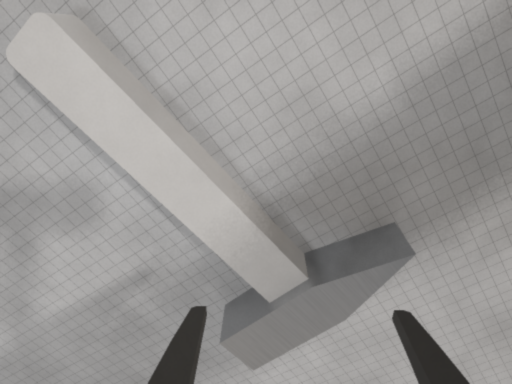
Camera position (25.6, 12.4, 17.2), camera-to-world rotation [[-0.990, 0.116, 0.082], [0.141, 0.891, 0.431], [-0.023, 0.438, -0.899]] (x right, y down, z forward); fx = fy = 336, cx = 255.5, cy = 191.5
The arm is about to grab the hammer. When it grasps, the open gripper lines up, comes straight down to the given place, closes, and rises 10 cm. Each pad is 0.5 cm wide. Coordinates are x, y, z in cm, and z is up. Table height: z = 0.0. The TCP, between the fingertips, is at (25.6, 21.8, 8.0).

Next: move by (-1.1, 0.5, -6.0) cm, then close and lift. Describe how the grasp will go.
A finger hits the hammer on the way in.
